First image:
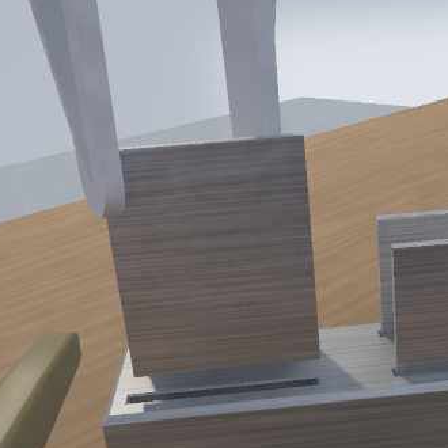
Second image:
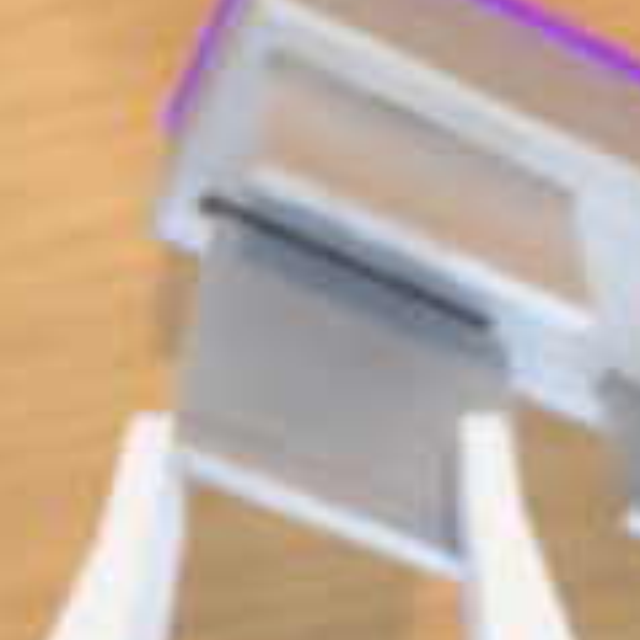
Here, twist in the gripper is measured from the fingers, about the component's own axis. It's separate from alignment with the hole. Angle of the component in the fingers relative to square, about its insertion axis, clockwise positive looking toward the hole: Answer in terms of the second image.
+27°
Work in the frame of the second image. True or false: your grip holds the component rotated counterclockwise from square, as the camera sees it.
False
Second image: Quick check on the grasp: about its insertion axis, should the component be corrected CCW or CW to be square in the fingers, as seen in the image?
CCW
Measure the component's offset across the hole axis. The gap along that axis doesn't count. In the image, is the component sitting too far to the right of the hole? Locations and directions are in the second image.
Yes
